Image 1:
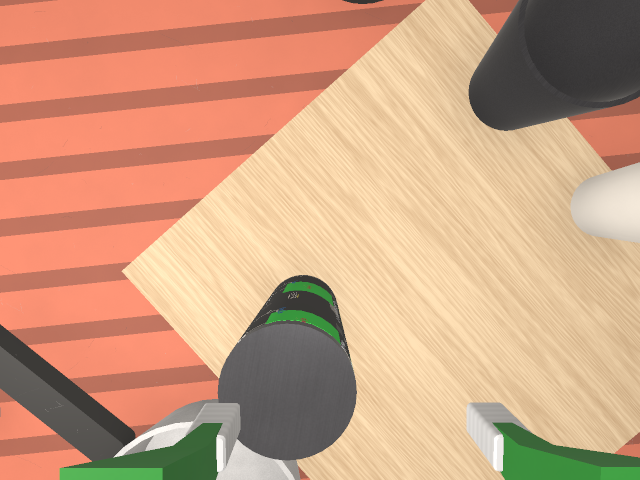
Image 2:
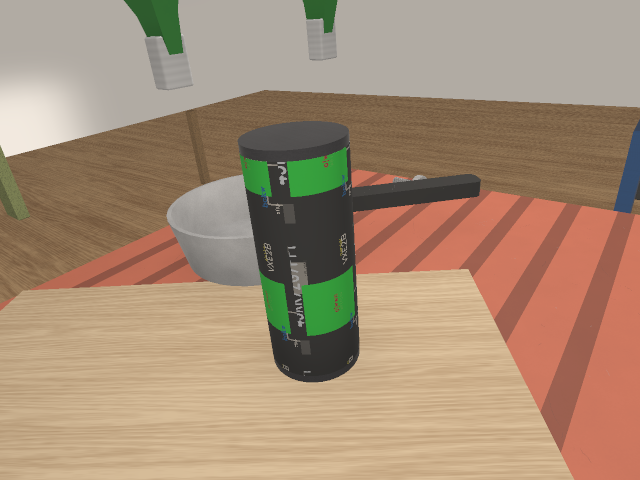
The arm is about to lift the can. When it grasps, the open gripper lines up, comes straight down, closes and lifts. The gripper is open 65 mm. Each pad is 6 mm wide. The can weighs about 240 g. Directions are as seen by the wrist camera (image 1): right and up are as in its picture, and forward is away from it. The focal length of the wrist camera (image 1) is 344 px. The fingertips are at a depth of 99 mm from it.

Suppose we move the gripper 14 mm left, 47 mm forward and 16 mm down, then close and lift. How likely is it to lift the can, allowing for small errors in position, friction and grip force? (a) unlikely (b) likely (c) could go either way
c
